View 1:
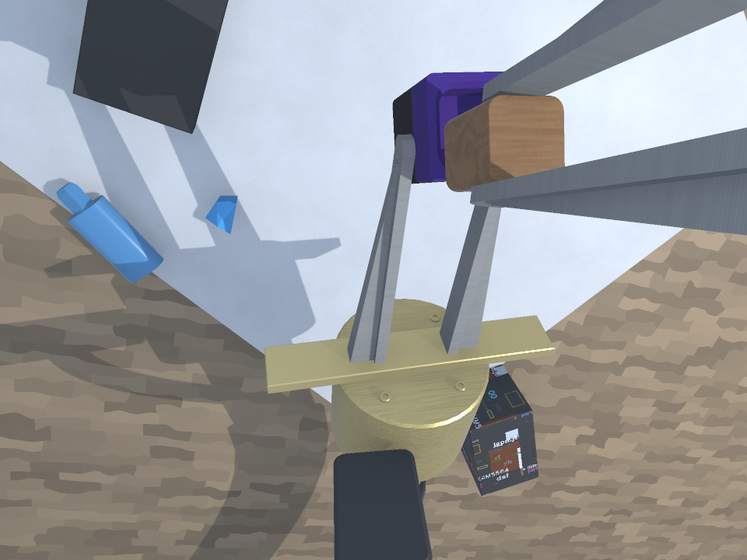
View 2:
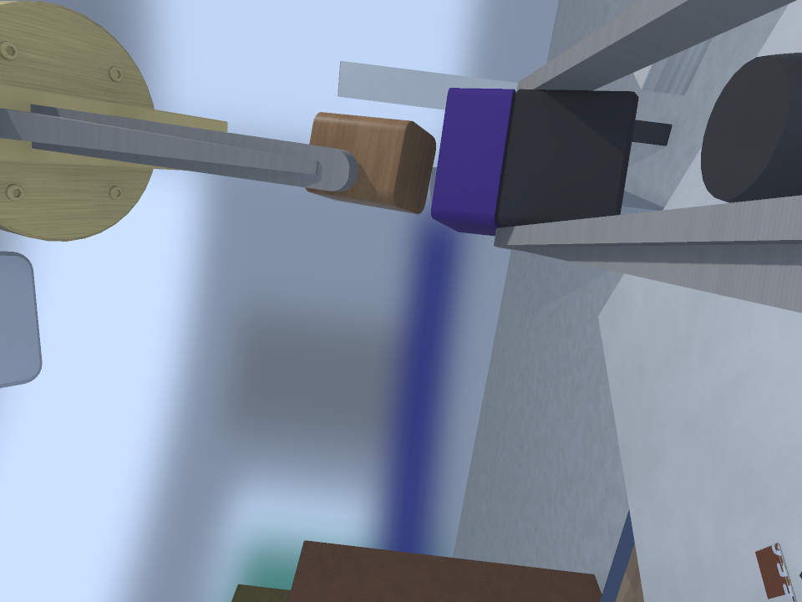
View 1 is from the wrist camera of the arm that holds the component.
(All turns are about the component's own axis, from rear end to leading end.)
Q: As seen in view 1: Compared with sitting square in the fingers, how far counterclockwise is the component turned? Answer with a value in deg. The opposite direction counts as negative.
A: 9
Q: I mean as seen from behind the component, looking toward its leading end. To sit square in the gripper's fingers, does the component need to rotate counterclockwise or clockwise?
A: Clockwise
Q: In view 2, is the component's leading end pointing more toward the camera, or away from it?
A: Toward
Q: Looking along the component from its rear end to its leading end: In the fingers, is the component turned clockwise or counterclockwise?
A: Counterclockwise
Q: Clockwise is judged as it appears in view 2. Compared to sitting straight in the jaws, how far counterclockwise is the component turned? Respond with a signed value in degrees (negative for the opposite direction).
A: -9
